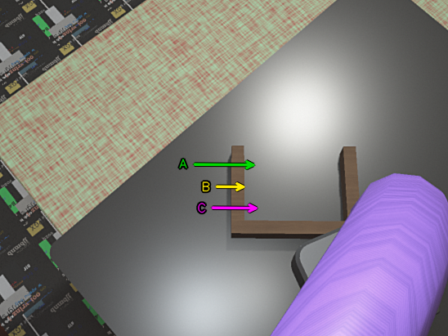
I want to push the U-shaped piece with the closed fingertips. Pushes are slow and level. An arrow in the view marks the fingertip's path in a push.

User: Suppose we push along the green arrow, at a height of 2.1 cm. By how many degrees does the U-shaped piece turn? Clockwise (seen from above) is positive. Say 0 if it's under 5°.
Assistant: 10

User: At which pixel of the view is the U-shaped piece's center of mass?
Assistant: (294, 205)

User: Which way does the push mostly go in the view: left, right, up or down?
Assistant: right

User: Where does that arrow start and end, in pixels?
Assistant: From (194, 164) to (253, 164)
